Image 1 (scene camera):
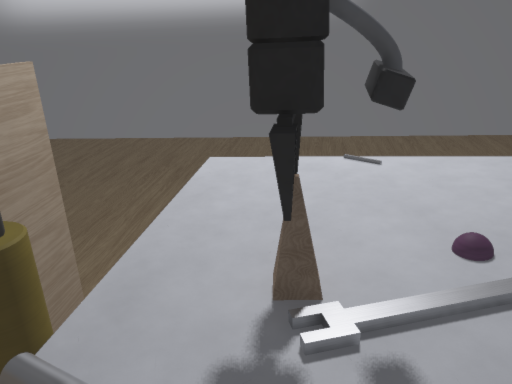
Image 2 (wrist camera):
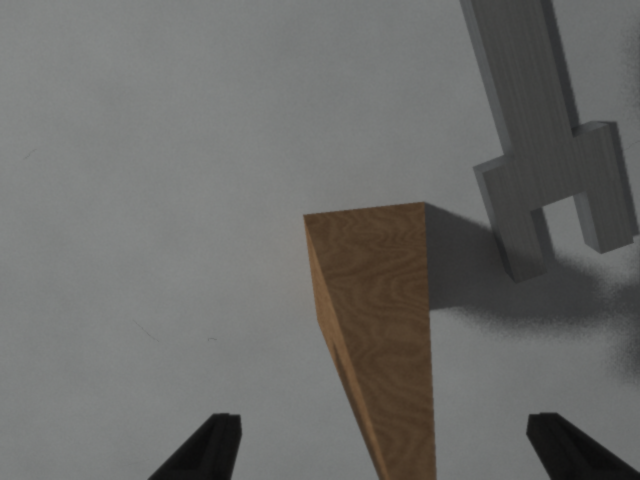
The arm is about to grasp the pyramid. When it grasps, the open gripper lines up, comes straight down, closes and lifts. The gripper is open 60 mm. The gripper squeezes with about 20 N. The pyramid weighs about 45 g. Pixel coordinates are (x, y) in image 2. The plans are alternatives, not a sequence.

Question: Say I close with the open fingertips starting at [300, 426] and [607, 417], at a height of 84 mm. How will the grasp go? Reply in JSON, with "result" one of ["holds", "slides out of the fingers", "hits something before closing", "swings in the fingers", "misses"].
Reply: {"result": "holds"}

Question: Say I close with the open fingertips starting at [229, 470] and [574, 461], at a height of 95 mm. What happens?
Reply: It's held firmly, and lifts cleanly.

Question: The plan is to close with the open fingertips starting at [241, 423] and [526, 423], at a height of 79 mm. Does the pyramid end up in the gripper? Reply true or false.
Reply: true

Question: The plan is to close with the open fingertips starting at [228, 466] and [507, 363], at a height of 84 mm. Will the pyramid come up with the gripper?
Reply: Yes

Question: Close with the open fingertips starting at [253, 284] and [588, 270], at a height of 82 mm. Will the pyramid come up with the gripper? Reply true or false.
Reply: false

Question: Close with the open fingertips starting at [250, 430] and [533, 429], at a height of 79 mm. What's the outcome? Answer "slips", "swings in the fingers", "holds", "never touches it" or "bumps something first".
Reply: holds
